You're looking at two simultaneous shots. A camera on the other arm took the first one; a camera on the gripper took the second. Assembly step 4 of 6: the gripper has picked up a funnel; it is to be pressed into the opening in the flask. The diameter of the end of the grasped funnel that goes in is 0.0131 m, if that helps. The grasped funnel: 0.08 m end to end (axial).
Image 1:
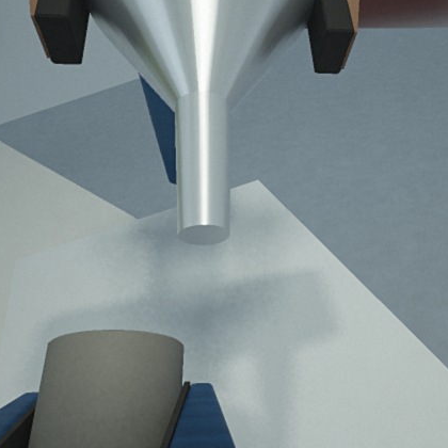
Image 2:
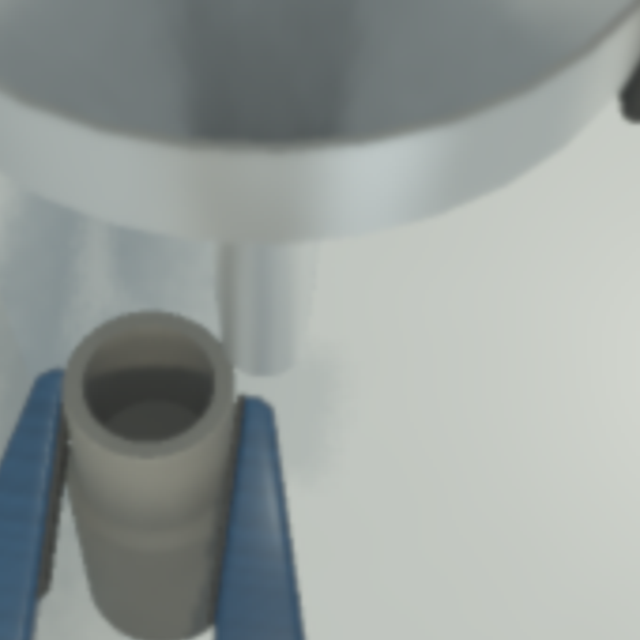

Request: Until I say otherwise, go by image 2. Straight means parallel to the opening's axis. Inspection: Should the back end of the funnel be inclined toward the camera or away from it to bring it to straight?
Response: The back end should be inclined 2° away from the camera.
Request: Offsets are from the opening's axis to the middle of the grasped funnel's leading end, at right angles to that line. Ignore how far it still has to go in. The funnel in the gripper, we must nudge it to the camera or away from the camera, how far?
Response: Away from the camera, 5.4 mm.
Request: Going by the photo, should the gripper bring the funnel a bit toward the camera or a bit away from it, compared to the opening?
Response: A bit away from the camera, 5.4 mm.
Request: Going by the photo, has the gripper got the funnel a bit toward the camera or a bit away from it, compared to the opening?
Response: A bit toward the camera, 5.4 mm.
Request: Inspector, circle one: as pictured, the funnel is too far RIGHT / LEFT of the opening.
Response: Right
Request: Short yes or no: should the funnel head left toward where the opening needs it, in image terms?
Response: Yes
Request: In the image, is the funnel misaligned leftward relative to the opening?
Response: No
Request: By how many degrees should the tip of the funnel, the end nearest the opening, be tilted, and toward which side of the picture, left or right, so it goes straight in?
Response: 2° to the left
